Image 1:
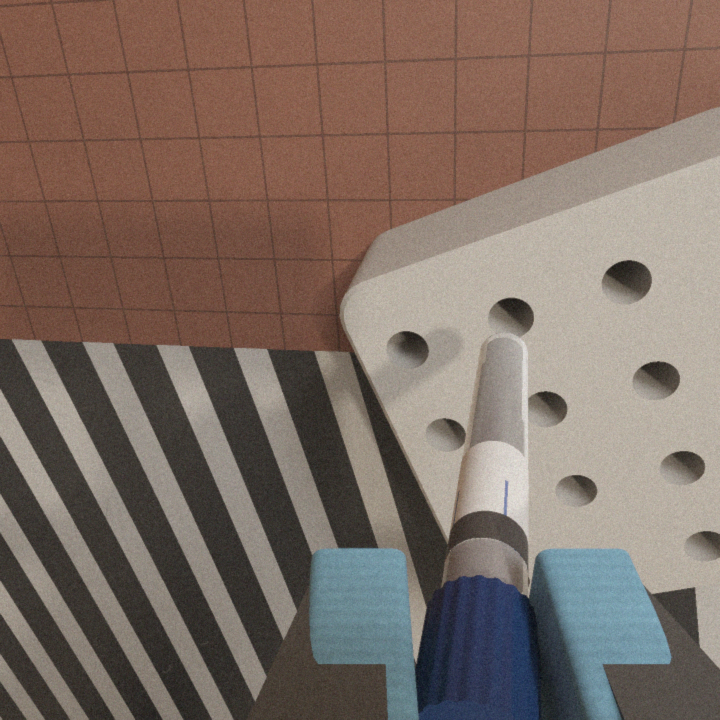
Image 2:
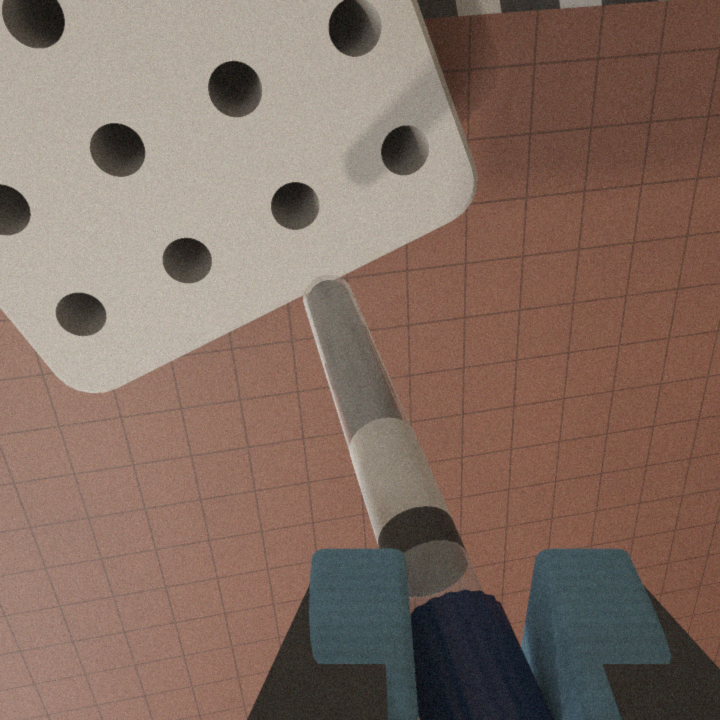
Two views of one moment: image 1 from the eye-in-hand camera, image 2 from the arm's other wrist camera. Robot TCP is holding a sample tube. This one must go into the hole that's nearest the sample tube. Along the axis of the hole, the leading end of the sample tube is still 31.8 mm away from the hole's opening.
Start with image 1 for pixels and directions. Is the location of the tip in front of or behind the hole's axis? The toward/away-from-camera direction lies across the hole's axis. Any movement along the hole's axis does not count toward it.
In front

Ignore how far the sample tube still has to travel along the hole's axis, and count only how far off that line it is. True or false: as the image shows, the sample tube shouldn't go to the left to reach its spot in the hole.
True

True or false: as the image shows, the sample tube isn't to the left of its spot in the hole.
False

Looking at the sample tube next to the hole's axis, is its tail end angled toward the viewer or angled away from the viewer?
Toward

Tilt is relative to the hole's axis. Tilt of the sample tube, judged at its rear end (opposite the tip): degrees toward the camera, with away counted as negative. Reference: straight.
5.4°

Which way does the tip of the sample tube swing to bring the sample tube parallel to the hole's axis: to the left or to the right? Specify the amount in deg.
Left, 1.2°

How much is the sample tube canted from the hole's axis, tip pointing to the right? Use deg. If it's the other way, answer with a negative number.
1.2
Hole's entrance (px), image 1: (511, 318)
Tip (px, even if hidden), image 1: (503, 352)
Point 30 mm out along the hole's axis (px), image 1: (510, 382)
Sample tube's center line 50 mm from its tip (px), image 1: (491, 501)
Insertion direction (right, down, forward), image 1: [0.18, -0.47, 0.86]
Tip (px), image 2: (327, 295)
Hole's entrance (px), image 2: (295, 206)
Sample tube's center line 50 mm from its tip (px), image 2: (397, 483)
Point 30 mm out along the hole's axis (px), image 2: (313, 253)
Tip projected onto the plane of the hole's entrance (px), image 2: (306, 238)
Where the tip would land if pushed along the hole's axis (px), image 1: (505, 288)
